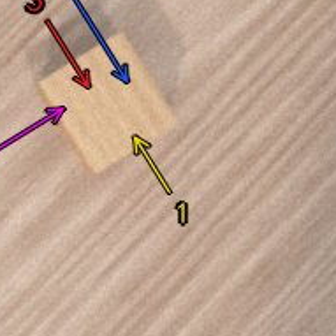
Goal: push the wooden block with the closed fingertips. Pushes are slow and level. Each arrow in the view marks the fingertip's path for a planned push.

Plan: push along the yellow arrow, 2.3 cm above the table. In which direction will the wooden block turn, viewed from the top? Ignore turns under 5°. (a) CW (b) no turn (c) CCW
b
